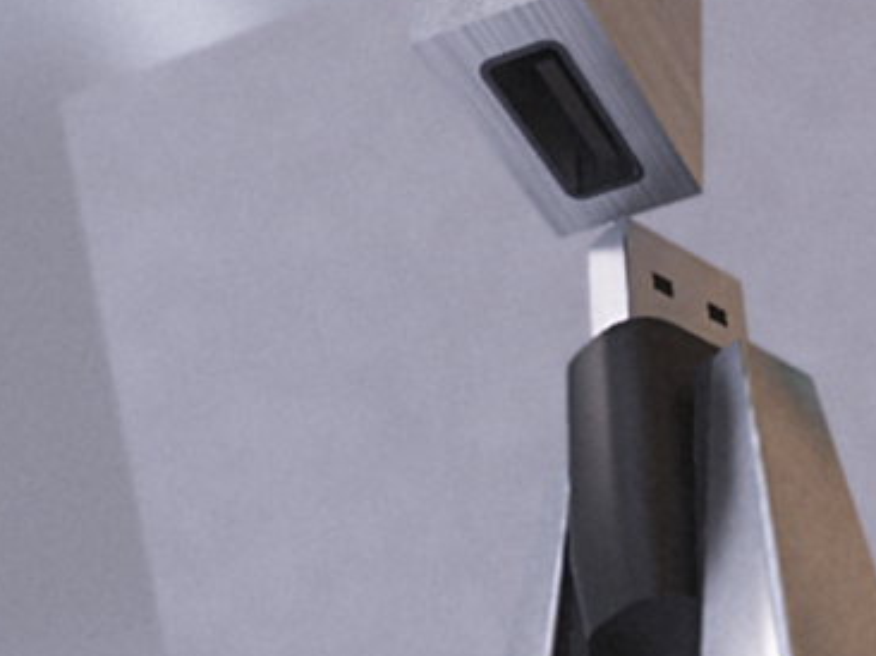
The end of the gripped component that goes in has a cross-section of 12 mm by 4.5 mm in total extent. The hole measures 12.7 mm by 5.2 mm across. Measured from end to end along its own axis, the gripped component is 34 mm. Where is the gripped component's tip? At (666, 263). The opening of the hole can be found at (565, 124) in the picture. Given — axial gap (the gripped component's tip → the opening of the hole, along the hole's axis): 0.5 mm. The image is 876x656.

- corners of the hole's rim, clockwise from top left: (484, 68), (553, 44), (639, 175), (576, 195)
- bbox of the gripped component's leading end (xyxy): [586, 211, 742, 311]
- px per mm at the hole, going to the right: 14.6
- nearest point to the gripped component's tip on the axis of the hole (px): (565, 128)
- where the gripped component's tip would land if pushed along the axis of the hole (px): (666, 259)
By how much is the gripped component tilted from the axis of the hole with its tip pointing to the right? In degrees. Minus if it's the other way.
-4
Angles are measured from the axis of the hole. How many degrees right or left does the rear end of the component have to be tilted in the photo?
4° left.
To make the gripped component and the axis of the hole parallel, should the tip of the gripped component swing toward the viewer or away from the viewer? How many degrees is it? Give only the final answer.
2° toward
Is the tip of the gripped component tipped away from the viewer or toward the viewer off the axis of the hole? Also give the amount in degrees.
2° away
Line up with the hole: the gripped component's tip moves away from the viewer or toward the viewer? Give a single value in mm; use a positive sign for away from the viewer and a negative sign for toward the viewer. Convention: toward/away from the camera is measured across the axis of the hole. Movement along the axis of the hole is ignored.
-13.0
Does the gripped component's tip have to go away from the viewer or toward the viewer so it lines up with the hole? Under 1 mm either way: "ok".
toward
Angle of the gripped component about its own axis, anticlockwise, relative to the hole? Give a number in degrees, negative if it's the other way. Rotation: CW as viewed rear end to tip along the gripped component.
+25
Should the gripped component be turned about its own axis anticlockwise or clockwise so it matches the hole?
clockwise
